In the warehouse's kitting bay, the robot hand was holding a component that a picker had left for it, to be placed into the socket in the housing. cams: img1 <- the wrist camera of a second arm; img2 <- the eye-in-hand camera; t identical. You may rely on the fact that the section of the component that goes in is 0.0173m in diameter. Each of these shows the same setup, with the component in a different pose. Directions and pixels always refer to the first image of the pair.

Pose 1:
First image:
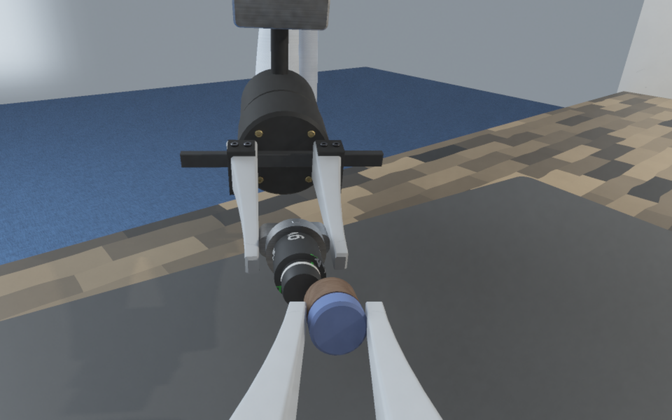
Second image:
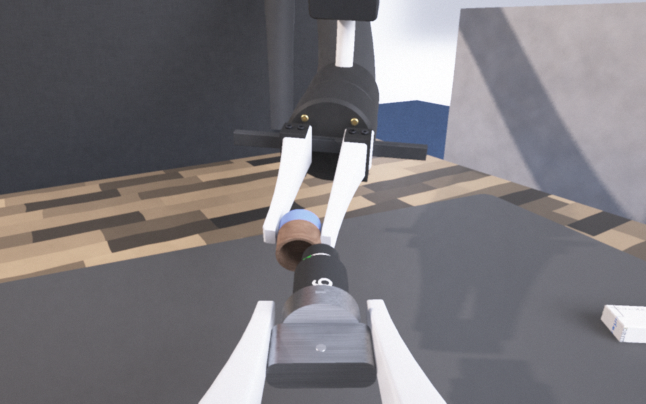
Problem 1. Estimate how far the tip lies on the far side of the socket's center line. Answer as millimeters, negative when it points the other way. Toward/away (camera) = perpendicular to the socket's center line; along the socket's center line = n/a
-5.3

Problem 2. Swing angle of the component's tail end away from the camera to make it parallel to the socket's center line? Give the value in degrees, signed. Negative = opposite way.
4.8

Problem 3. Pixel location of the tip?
(303, 291)

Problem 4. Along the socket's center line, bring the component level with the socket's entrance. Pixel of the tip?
(304, 296)

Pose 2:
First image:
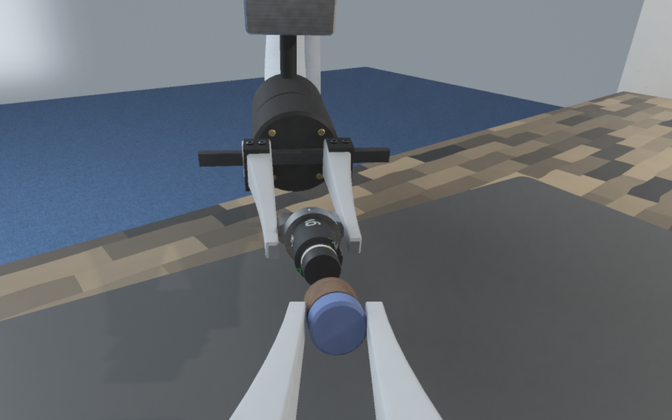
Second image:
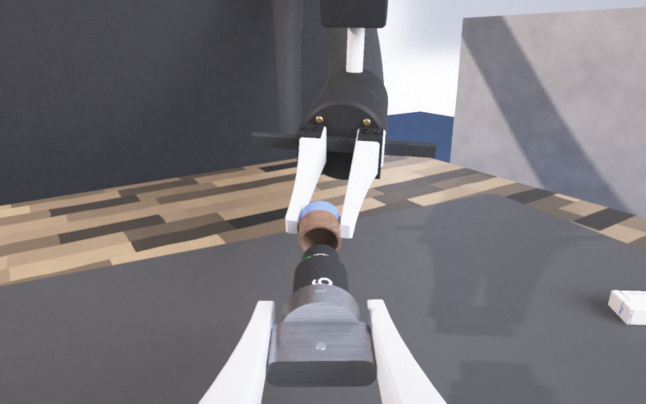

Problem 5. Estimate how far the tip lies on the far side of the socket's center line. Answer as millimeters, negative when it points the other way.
-5.2

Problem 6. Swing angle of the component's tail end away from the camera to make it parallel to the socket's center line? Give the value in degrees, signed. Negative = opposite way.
4.2

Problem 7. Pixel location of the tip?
(322, 271)

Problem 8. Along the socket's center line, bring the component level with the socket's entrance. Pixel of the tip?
(328, 289)

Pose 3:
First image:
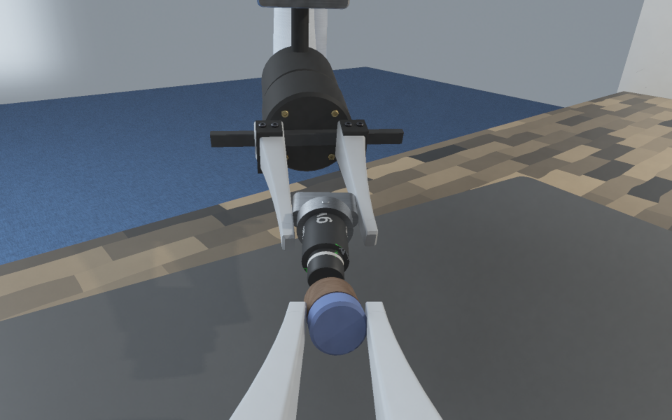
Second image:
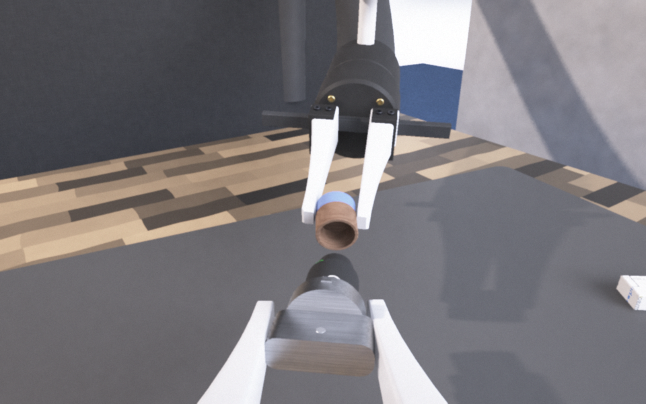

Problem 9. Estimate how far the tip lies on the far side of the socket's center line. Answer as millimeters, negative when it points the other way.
1.1

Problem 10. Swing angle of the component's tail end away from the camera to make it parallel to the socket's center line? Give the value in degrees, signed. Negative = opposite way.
17.9

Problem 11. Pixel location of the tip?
(325, 280)

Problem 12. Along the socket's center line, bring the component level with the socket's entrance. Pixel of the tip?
(333, 302)
